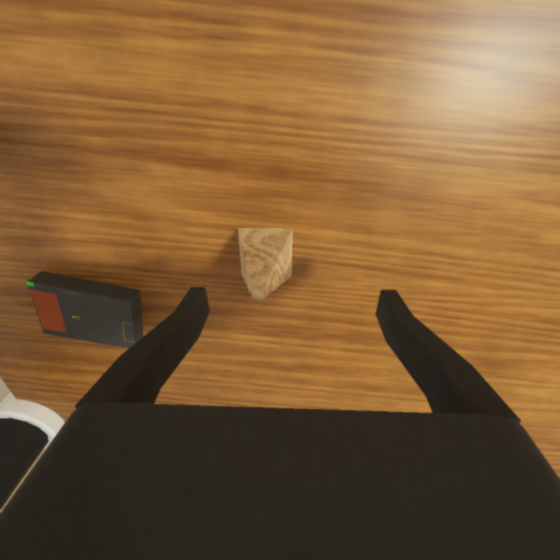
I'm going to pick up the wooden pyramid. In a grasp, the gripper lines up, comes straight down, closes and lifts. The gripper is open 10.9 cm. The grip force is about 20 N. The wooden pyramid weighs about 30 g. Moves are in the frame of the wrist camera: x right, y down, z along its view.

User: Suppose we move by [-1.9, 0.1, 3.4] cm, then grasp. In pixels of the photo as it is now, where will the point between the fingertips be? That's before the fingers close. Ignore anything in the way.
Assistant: [265, 298]

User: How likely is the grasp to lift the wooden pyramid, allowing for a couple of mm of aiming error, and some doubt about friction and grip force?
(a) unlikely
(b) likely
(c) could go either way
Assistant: c
